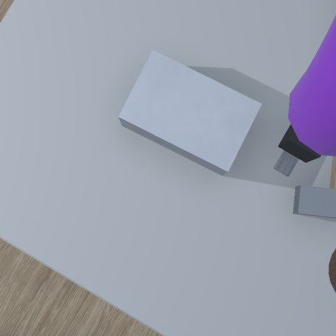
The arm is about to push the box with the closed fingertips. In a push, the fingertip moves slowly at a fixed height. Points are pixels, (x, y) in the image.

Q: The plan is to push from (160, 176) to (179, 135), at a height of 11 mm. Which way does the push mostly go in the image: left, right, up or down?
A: up

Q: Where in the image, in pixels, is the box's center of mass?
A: (188, 115)

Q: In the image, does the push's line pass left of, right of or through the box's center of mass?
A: Through it

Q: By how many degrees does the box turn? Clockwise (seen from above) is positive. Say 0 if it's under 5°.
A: 0
